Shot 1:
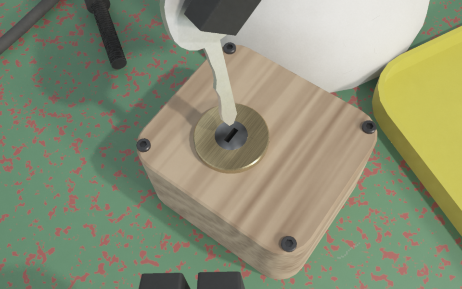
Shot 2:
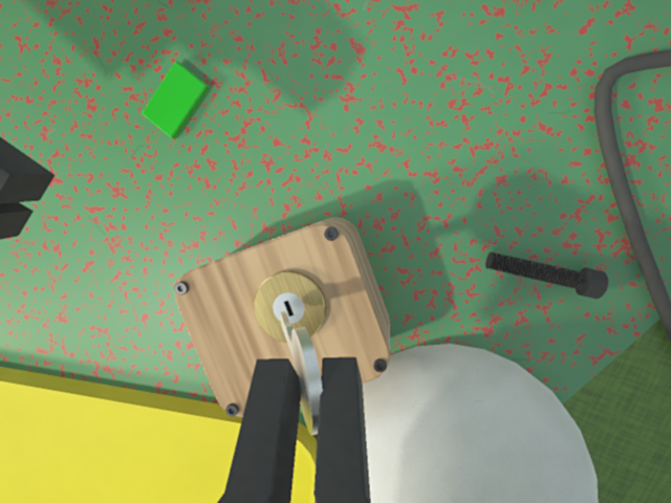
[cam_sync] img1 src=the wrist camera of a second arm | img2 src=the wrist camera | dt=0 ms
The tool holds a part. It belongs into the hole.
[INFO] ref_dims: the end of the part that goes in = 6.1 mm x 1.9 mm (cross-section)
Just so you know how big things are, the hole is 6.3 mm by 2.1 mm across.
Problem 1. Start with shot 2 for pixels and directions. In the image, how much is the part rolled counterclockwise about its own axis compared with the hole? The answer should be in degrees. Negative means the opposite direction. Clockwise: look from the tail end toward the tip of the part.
-16
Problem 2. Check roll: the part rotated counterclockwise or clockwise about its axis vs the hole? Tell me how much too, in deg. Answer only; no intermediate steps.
clockwise, 16°
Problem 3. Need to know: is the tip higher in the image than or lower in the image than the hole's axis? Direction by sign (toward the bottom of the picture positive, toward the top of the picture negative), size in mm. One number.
-0.1
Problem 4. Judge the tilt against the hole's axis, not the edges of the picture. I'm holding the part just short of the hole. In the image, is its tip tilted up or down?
Up
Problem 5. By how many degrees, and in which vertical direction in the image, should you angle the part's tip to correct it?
4° down
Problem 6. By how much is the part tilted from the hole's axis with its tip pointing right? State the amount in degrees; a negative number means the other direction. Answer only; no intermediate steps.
-22
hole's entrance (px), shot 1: [231, 135]
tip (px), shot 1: [230, 123]
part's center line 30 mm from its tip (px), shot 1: [211, 49]
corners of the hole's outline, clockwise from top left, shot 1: [233, 127], [238, 130], [228, 143], [223, 140]
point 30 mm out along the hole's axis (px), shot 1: [227, 90]
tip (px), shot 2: [282, 315]
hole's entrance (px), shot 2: [288, 308]
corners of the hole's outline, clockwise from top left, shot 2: [283, 301], [288, 299], [294, 315], [289, 316]
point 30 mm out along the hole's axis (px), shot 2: [264, 336]
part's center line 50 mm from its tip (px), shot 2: [311, 390]
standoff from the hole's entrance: 8.9 mm
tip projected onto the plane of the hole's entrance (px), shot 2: [288, 308]
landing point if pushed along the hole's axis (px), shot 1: [231, 135]
